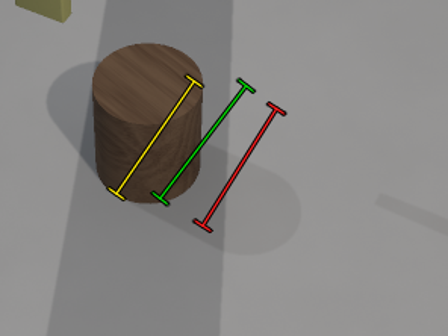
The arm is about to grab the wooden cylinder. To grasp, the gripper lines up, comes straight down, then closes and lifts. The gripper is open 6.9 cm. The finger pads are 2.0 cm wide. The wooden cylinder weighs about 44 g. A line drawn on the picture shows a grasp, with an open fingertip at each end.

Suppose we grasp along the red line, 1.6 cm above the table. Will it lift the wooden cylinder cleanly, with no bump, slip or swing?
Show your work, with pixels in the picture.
Open fingertips: (202, 225) and (276, 108)
Way in: clear.
Between the pads: nothing. They close 0.8 cm to the side of it.
Answer: No.
